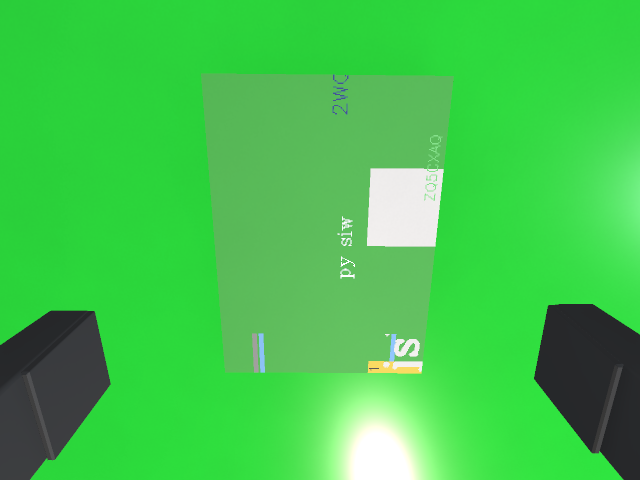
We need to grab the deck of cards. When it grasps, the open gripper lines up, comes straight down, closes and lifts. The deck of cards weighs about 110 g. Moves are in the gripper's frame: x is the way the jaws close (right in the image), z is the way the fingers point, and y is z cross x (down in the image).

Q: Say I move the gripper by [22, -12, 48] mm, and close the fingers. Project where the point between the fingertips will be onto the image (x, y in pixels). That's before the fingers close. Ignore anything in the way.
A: [386, 228]

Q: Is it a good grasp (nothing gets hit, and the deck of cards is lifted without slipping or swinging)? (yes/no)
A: no

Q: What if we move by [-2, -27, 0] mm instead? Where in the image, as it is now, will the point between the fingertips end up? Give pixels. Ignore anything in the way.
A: [312, 228]

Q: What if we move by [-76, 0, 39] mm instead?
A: [77, 276]
